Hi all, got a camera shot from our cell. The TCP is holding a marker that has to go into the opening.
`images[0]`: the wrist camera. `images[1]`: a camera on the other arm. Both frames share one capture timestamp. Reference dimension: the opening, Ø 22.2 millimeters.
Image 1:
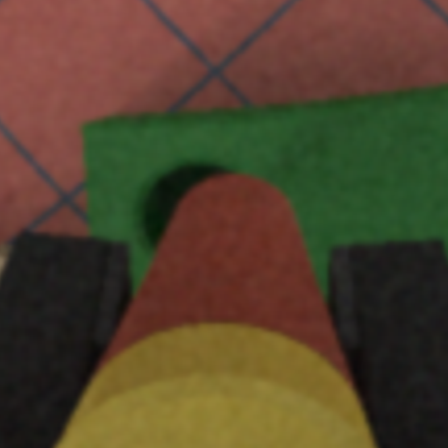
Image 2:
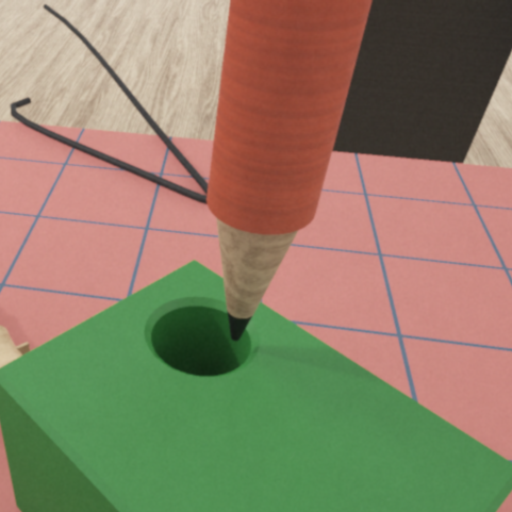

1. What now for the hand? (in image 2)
Shift the marker 7 mm to the left and 2 mm further from the camera. Then guide it straight in.

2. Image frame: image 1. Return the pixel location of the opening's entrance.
[201, 218]

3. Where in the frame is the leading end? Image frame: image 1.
[236, 203]

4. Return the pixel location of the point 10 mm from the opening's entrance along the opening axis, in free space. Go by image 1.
[198, 226]

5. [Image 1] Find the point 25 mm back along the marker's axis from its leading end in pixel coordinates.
[235, 223]

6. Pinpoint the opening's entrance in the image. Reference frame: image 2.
[201, 333]

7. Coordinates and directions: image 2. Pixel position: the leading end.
[235, 337]

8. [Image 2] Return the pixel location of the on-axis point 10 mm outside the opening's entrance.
[206, 299]

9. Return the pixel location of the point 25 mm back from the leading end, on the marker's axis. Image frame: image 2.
[253, 242]

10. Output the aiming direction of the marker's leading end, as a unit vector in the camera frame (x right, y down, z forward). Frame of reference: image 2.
[-0.01, 0.74, 0.67]

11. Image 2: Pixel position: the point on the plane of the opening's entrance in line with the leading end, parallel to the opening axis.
[233, 345]

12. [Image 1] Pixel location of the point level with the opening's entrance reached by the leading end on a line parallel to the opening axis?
[237, 202]

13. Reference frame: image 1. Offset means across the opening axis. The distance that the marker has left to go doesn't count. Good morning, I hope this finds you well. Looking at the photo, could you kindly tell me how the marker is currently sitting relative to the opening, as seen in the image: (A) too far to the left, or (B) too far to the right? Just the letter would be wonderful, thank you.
B

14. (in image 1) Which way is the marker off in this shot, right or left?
It's off to the right.
